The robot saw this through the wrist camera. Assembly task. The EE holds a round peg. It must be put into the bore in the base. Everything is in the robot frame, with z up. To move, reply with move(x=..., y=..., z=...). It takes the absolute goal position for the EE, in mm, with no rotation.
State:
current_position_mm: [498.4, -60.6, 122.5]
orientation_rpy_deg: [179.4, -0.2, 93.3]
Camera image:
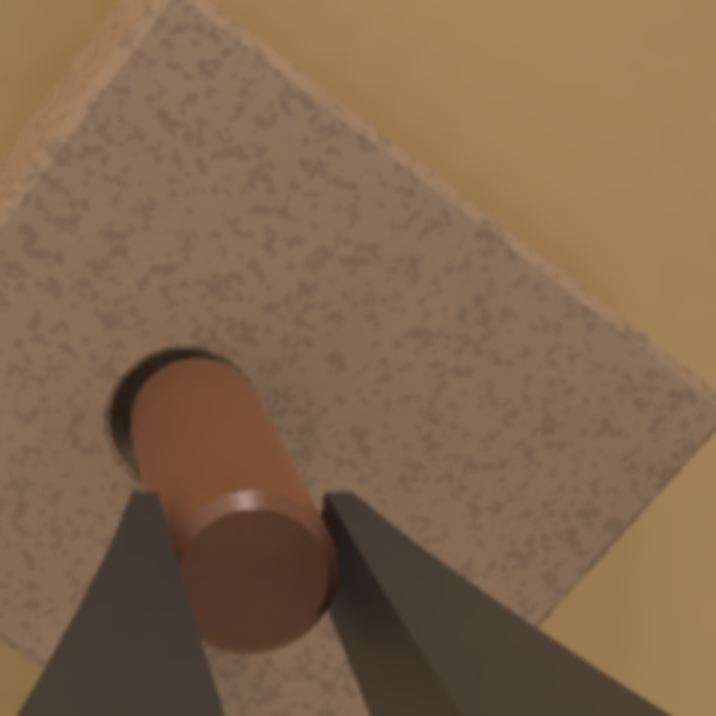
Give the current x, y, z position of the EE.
[498.4, -60.6, 122.5]
